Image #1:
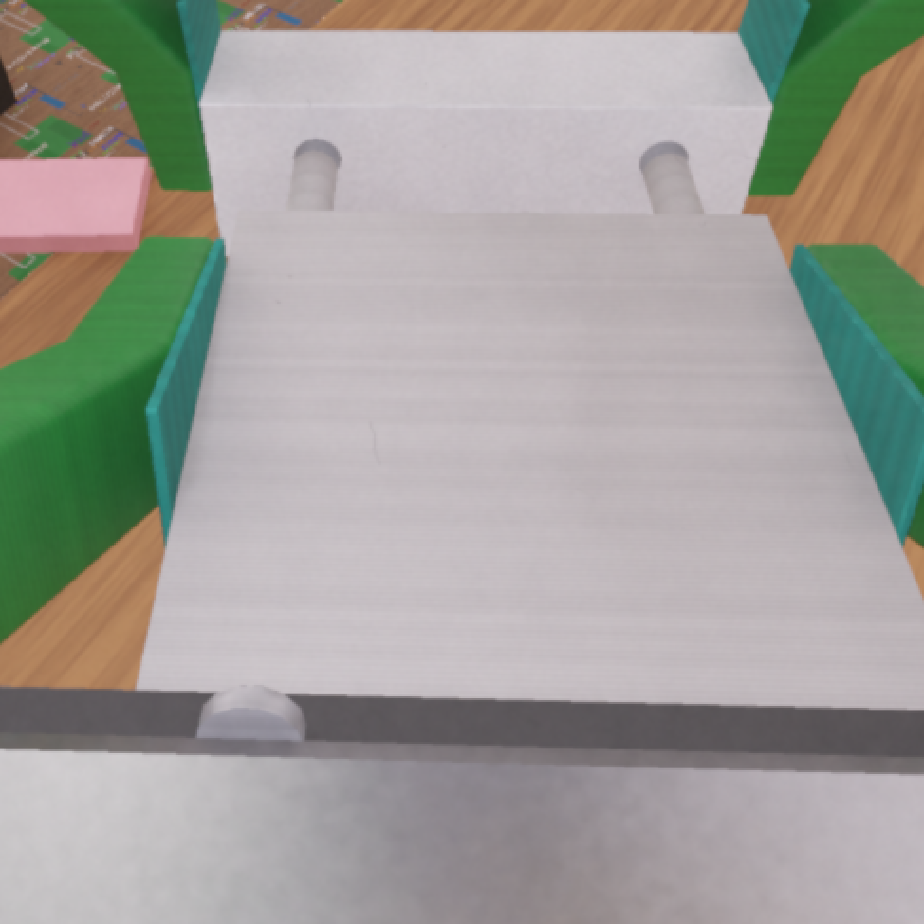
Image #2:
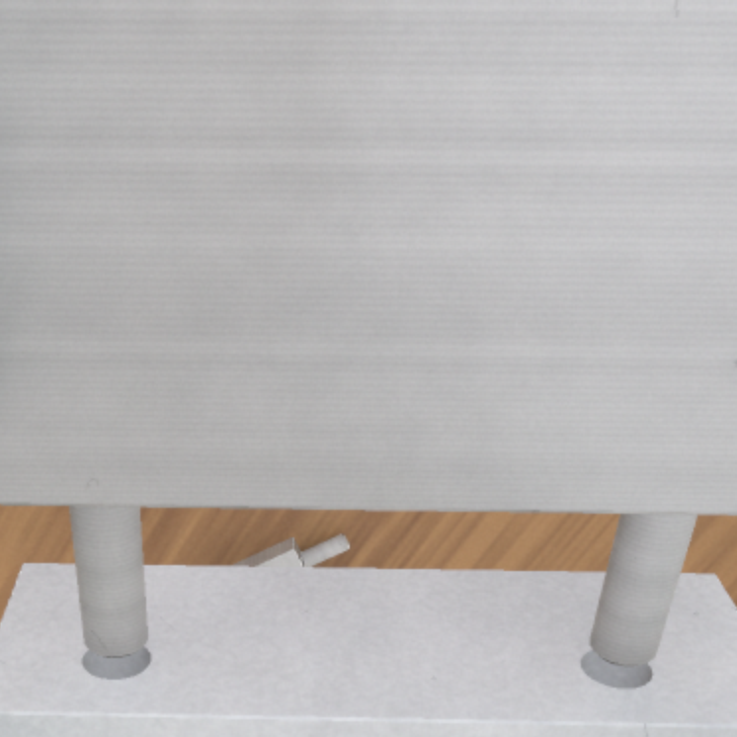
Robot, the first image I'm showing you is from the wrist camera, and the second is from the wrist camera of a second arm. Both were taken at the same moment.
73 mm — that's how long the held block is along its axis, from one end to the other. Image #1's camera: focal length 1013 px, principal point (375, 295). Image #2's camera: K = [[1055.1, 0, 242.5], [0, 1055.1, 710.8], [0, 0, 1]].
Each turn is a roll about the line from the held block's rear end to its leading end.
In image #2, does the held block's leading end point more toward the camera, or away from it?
Away

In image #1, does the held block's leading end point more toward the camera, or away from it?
Away
